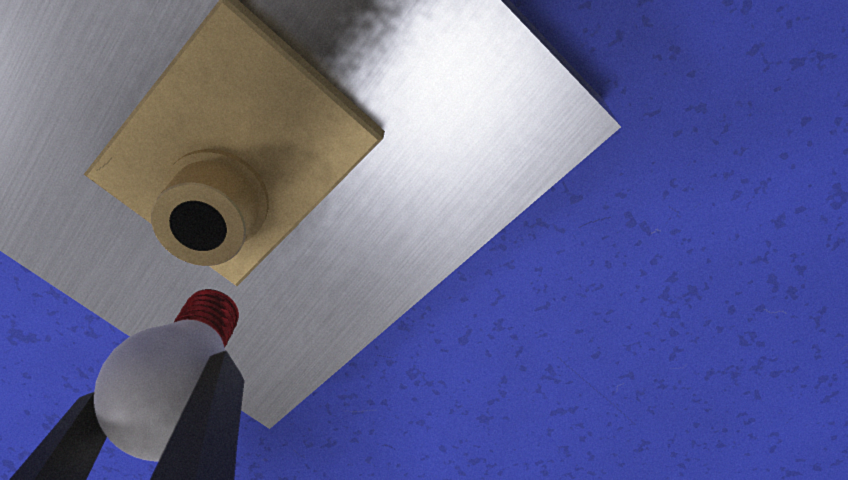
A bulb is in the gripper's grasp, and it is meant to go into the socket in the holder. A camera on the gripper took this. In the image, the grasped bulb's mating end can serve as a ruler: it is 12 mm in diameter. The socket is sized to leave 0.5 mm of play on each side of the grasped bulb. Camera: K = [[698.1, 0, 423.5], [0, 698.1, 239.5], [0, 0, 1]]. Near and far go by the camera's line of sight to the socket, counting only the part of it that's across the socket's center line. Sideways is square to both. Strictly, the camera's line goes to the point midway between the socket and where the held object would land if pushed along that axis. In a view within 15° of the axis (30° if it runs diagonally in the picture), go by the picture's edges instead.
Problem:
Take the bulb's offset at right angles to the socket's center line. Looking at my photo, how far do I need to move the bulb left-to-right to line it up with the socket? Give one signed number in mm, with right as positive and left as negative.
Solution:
-11.9 mm

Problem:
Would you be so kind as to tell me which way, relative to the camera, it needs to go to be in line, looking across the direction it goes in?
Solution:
Toward the camera

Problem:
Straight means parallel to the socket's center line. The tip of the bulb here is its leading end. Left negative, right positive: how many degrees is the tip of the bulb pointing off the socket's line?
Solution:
2°
